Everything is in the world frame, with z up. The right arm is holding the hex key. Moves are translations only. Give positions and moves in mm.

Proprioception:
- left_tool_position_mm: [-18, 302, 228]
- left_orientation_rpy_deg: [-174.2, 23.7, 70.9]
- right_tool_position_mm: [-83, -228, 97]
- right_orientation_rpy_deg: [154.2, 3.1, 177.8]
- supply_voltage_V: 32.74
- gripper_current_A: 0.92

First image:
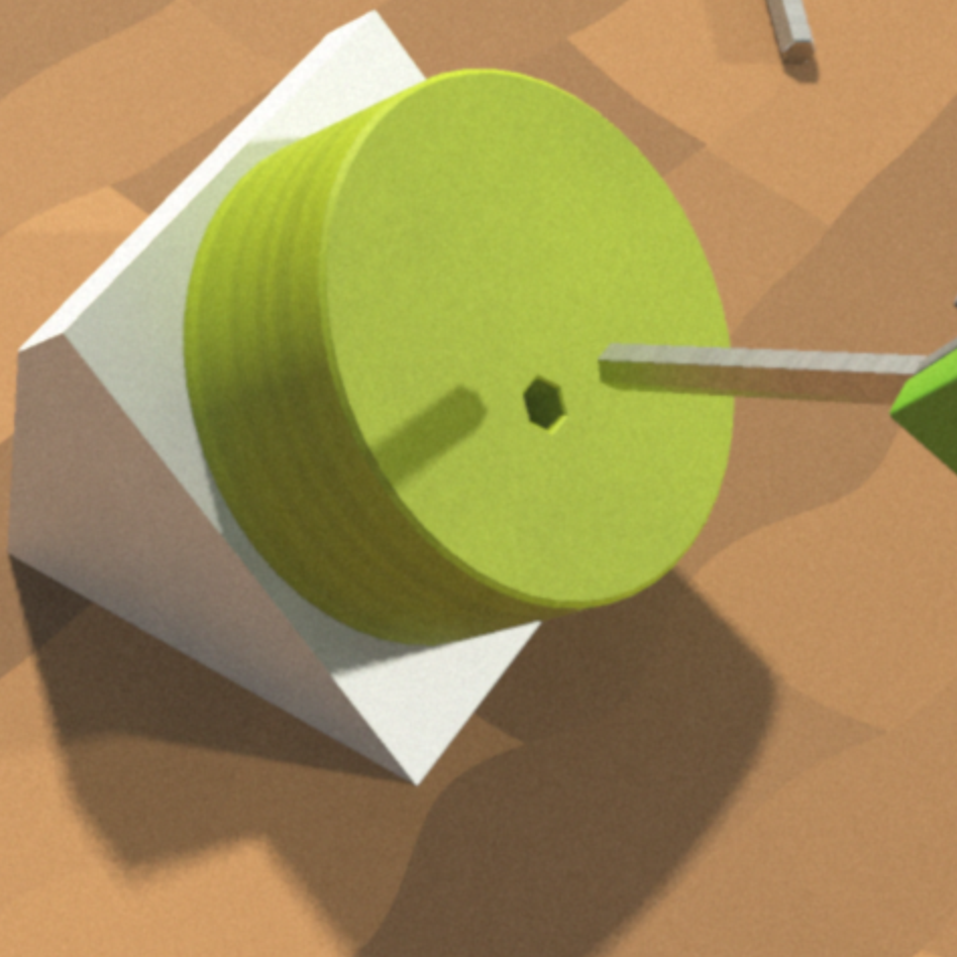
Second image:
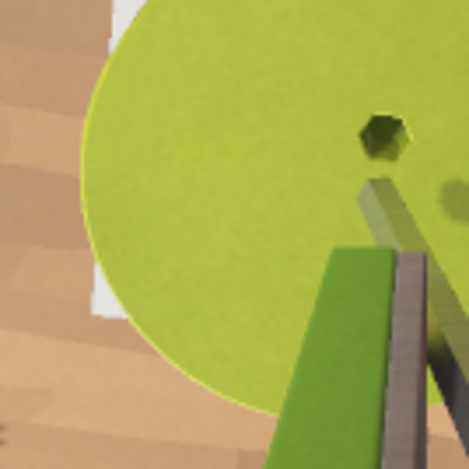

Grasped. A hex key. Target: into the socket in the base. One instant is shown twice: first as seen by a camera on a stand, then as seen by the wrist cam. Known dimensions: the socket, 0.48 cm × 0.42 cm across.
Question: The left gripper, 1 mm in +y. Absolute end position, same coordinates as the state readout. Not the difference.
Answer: [-18, 303, 228]
